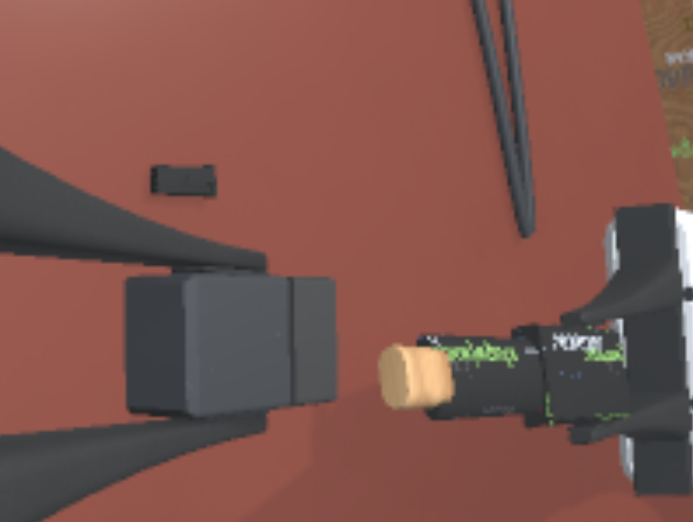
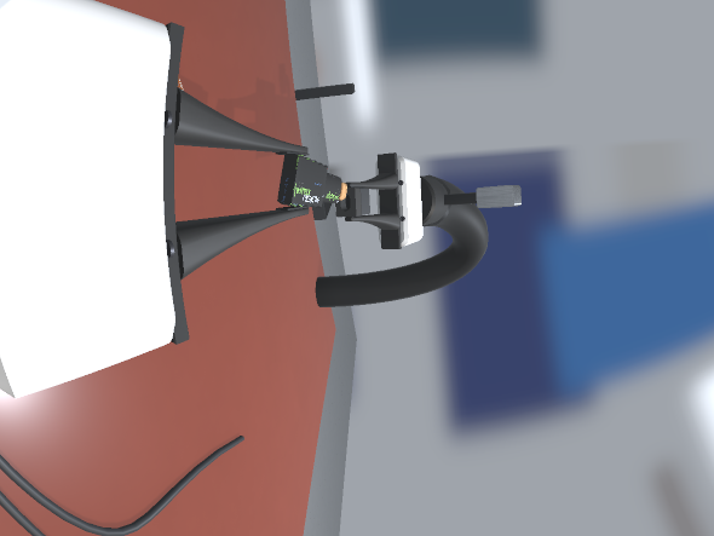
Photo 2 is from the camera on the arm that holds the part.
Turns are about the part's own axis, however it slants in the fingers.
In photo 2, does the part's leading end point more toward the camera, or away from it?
away
